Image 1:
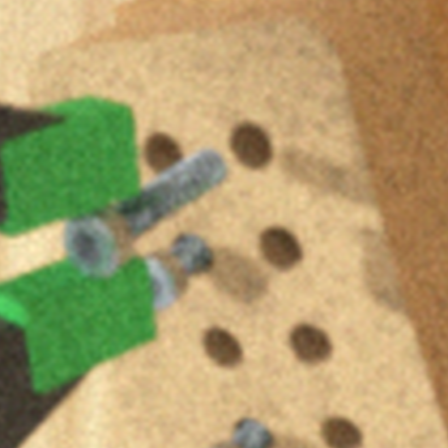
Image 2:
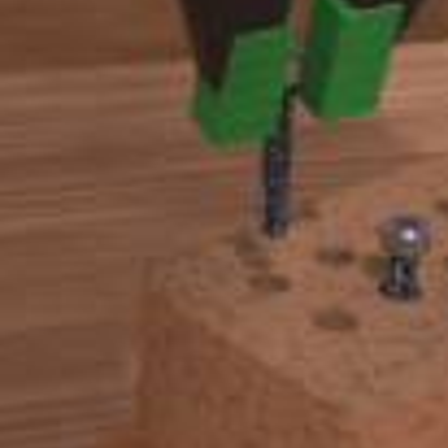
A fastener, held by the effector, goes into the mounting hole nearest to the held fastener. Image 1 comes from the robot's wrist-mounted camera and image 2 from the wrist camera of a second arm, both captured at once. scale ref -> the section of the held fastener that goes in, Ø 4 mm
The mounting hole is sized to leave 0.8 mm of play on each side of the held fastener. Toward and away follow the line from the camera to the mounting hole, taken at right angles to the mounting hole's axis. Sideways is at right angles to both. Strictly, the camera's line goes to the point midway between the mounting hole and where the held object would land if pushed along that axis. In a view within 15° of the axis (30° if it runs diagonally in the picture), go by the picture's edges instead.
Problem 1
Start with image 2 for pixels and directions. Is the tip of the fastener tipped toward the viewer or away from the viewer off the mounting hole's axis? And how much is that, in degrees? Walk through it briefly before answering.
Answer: If it were straight, the fastener would be seen about 63° from end-on
It's seen about 63° from end-on
Its rear end leans 63 - 63 = 0°
So: 0 deg

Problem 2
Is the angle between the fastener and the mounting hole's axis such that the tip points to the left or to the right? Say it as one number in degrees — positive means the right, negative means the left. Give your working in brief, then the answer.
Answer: Tip at (272,232)
10 mm back along its center line: (276,161)
If it were straight, that would be at (276,161)
The difference has a component of 0.1 px to the left
At about 8.03 px/mm, that's 0.1 / 8.03 = 0.0 mm
Its rear end leans asin(0.0 / 10) = 0° that way
So: 0
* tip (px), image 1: (213,164)
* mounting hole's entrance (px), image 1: (251,146)
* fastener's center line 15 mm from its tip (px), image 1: (141,212)
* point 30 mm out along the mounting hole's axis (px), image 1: (108,242)
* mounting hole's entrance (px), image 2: (269,283)
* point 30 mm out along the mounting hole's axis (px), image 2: (280,67)
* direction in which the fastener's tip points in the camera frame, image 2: [-0.01, 0.90, 0.44]
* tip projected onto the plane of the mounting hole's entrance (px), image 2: (269,285)
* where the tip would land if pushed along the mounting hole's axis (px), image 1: (245,143)
